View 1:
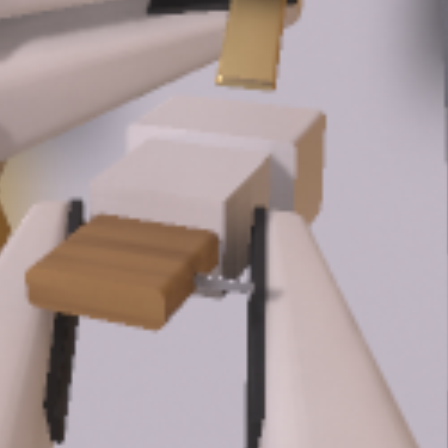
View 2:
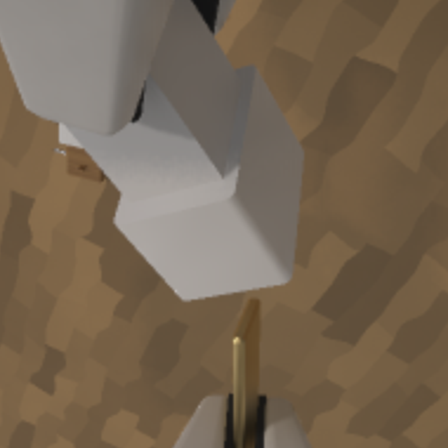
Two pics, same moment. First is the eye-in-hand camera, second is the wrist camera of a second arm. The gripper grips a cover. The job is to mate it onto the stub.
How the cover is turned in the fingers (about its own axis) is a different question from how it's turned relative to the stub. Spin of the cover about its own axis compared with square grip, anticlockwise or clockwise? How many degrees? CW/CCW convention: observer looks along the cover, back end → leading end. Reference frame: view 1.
1.5° anticlockwise

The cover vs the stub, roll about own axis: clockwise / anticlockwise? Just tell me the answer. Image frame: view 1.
Anticlockwise

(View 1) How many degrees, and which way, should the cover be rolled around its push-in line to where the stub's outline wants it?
7.2° clockwise.

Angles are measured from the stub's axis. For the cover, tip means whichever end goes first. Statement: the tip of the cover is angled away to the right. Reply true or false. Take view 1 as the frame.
true

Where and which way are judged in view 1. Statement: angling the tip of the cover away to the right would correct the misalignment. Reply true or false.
false

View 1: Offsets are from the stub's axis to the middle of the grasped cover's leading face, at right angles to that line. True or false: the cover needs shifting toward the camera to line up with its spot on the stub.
False

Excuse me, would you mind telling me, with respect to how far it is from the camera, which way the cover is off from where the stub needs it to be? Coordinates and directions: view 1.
Too near the camera

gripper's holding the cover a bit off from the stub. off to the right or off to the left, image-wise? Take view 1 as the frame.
to the right

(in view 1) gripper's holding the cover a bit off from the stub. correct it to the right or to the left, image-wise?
to the left

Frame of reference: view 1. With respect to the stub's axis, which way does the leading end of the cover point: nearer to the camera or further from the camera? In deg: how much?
21.9° further

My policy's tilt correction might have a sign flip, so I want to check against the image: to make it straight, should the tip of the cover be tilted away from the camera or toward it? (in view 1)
The tip should be tilted toward the camera.

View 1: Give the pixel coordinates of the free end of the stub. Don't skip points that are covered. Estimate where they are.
(245, 85)

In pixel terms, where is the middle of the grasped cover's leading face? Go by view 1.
(246, 153)

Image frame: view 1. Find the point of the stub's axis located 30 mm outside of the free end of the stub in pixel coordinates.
(217, 252)

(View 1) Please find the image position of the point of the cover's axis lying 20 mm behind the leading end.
(188, 209)

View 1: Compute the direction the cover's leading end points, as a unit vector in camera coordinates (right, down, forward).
[0.40, -0.22, 0.89]

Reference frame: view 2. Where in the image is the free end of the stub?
(246, 317)

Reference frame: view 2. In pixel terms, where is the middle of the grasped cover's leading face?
(245, 222)

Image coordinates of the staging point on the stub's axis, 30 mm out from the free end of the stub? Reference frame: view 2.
(246, 105)

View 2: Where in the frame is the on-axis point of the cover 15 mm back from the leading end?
(181, 131)

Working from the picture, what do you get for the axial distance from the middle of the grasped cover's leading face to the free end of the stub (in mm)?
13.8

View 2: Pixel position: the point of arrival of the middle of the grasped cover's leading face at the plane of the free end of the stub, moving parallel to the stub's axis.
(245, 308)

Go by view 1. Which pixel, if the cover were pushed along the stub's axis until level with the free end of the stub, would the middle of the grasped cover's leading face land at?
(256, 83)

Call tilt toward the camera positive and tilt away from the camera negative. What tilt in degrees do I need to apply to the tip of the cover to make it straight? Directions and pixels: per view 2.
+7.9°

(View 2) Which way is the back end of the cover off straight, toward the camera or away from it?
Toward the camera, by 7.9°.
